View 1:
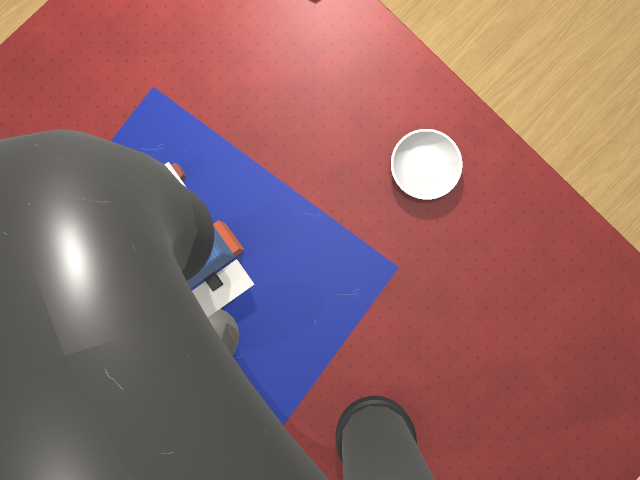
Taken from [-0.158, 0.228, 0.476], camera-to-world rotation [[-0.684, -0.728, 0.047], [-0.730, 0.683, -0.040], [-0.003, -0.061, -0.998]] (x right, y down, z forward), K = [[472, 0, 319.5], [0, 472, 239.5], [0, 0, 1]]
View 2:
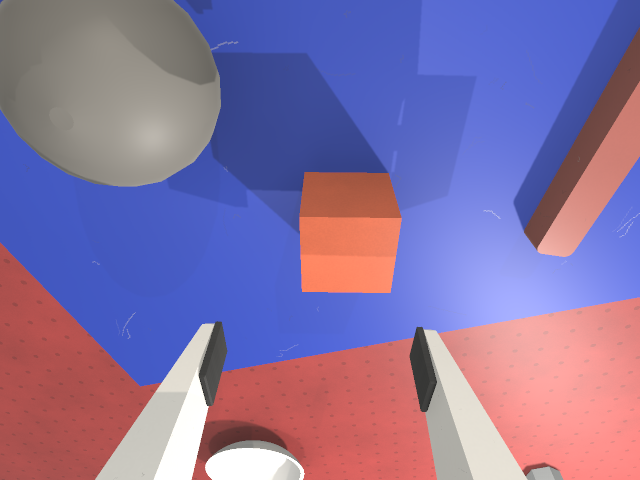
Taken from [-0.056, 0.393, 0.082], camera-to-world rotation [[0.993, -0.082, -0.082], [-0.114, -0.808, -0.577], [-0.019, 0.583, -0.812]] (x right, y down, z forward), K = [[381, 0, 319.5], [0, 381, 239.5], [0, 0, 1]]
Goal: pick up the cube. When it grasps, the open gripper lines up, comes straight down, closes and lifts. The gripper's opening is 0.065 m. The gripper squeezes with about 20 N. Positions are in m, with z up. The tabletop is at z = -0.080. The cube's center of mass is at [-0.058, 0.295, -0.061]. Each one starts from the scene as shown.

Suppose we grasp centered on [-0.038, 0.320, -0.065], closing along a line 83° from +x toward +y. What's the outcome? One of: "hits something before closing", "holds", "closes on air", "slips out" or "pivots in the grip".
hits something before closing

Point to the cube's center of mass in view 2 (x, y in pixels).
[346, 230]

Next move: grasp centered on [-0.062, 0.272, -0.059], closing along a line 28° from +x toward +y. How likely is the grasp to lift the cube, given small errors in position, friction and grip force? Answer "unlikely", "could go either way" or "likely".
unlikely

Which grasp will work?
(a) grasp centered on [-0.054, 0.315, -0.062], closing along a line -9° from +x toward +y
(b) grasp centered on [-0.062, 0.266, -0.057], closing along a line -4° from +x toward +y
(a)

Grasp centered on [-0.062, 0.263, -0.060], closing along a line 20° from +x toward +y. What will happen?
A finger catches its edge, and pushes it aside.

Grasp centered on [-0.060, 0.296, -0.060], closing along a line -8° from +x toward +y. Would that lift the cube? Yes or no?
Yes

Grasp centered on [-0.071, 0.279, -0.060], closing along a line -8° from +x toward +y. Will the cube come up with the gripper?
Yes

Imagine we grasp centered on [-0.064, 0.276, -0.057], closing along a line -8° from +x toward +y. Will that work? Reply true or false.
true
